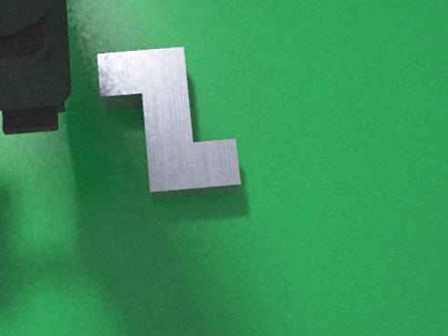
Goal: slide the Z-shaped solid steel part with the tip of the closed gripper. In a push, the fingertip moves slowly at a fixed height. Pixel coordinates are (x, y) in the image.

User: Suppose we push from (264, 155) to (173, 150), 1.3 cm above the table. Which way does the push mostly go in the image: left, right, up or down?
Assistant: left

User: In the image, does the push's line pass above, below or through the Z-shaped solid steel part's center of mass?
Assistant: Below it

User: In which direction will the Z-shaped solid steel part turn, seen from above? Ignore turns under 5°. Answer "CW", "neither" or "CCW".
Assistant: CW
